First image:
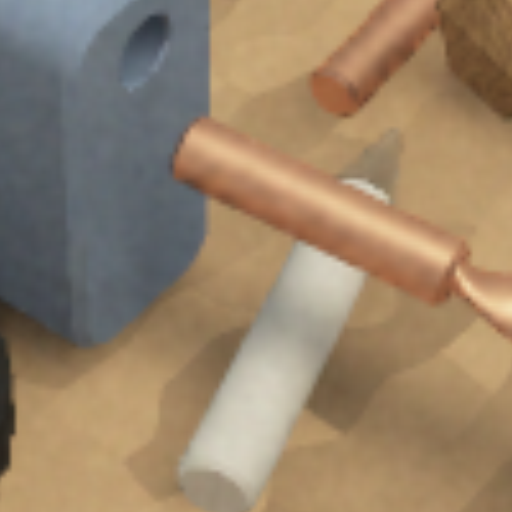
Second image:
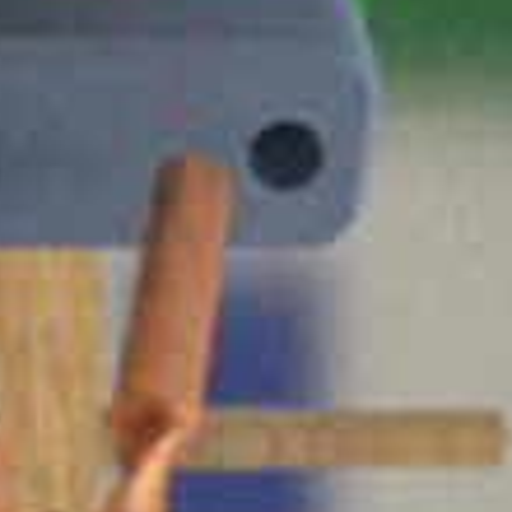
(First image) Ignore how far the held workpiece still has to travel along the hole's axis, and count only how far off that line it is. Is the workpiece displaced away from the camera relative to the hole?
Yes
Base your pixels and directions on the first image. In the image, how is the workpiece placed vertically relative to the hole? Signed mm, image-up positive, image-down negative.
-9.0 mm
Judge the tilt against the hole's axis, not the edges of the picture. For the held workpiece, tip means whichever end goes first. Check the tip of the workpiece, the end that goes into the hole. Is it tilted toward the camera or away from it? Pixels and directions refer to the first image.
Toward the camera
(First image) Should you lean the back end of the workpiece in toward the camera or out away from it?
toward
